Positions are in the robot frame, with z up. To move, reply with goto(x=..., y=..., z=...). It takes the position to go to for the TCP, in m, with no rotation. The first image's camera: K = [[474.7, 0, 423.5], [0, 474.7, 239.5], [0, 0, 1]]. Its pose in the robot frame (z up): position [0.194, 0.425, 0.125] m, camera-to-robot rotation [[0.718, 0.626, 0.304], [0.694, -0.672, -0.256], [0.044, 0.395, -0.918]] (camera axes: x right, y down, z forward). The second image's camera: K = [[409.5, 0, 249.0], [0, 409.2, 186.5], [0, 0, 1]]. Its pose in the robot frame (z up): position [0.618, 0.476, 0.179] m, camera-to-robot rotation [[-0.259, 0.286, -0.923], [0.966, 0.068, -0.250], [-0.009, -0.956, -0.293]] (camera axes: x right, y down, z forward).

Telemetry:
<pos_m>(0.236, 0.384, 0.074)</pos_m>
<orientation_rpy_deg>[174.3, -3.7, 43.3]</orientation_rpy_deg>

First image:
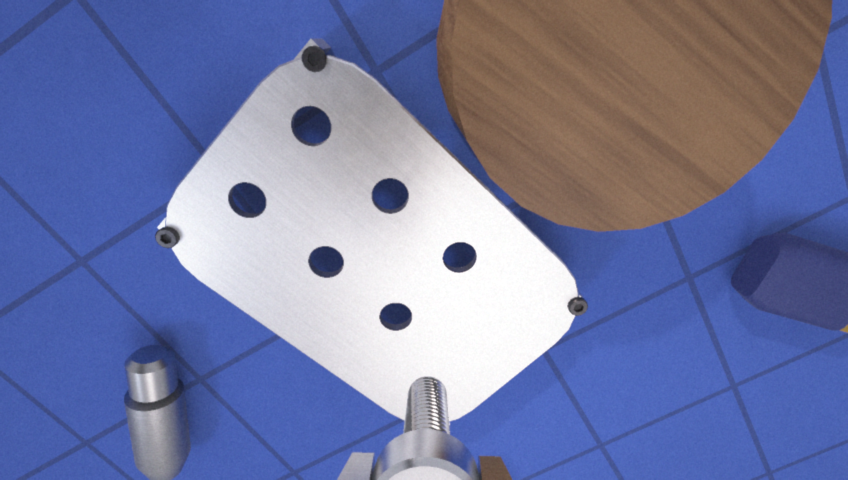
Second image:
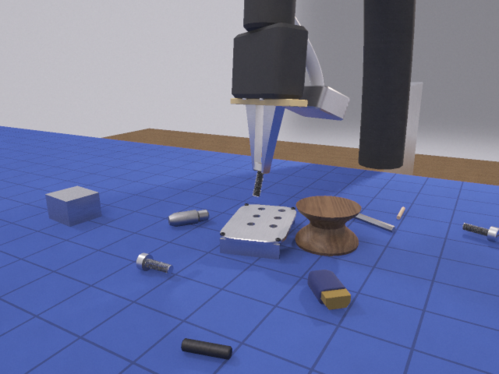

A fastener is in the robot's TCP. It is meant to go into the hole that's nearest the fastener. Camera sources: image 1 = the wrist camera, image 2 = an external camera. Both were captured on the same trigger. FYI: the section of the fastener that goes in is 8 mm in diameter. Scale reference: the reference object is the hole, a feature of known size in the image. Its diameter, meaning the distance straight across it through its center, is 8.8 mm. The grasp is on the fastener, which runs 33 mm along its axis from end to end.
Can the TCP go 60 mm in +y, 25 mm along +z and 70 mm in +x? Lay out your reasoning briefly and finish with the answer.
Now at (0.236, 0.384, 0.074)
Move by (0.070, 0.060, 0.025)
x: 0.236 + 0.070 = 0.306
y: 0.384 + 0.060 = 0.444
z: 0.074 + 0.025 = 0.099
=> goto(x=0.306, y=0.444, z=0.099)
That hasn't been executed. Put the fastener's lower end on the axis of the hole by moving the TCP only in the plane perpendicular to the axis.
goto(x=0.233, y=0.378, z=0.074)
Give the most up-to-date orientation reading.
[174.3, -3.7, 43.3]
